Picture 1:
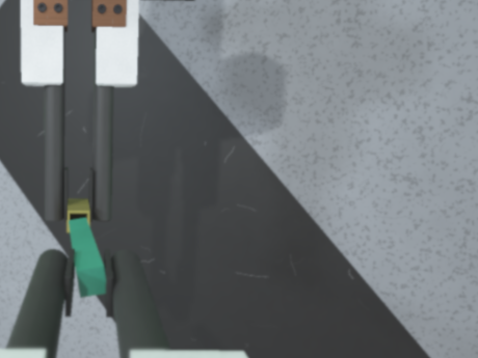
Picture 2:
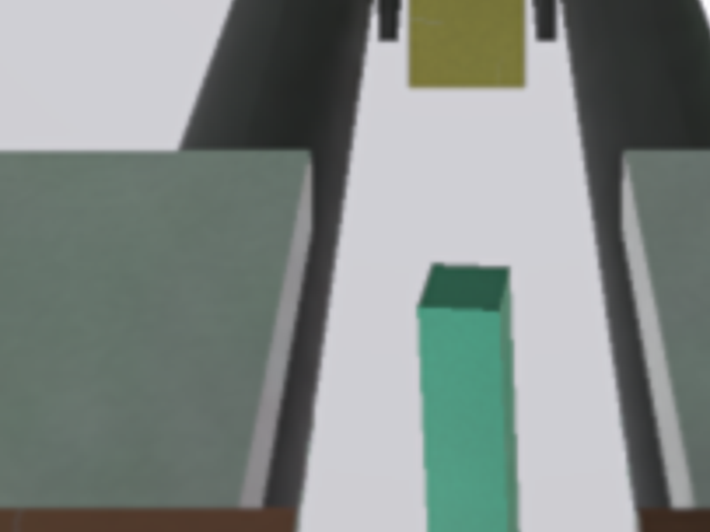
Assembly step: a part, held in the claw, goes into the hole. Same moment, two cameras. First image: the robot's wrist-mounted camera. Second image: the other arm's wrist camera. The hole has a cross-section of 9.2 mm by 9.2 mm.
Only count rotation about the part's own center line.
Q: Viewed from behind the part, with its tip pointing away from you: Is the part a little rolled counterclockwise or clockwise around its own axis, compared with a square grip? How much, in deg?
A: Counterclockwise, 9°

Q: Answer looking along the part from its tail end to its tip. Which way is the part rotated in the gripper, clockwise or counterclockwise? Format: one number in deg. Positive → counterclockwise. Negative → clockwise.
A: +9
